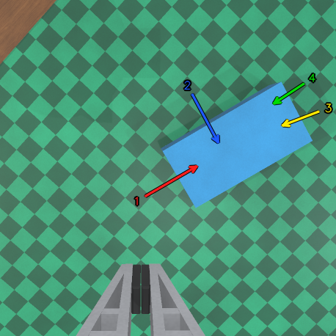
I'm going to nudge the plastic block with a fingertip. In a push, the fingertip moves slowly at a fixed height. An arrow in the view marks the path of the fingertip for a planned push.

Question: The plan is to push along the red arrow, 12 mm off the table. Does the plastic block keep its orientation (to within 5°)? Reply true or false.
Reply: true
